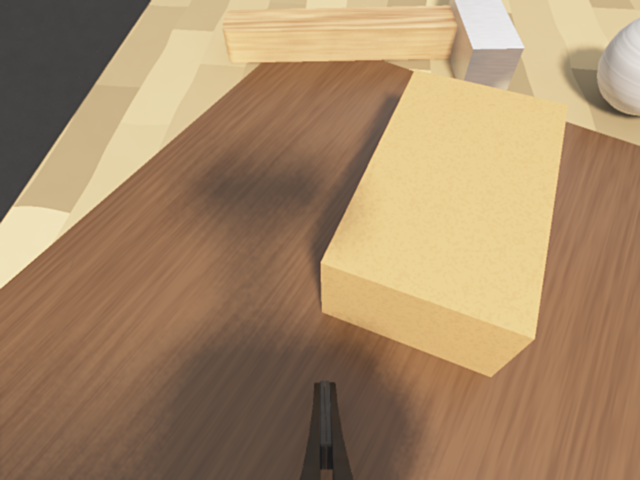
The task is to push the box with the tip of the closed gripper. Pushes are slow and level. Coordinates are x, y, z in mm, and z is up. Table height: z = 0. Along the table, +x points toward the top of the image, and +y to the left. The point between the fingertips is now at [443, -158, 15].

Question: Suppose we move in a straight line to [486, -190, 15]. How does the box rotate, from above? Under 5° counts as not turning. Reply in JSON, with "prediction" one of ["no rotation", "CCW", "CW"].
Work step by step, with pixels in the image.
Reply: The push goes from [325, 390] to [397, 286].
In the image, it goes mostly up.
The center of mass is at [448, 205]. Projected to the push's height, it's at [444, 214].
The push's line passes through the center of mass.
Pushing up, through the center of mass, slides it with almost no turn.
Answer: {"prediction": "no rotation"}

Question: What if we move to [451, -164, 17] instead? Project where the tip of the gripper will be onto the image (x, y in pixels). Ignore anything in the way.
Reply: [341, 367]
